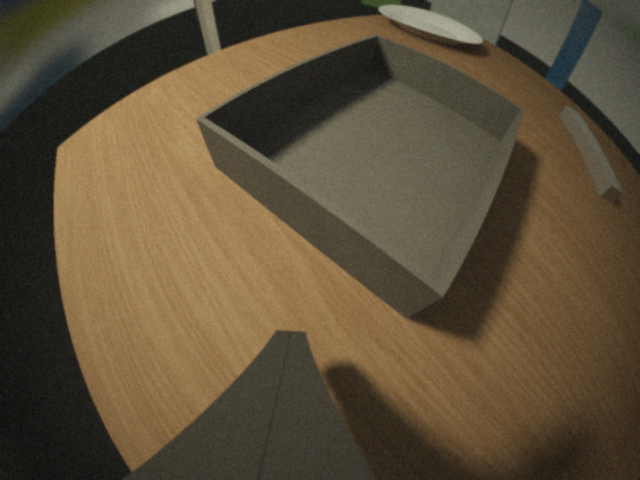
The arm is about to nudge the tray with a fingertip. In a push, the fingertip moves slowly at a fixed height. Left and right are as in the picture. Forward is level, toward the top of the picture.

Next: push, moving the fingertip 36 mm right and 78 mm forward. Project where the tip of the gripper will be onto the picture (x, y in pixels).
[364, 189]

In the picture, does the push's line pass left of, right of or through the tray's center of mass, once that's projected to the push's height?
Through it

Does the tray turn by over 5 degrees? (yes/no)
no
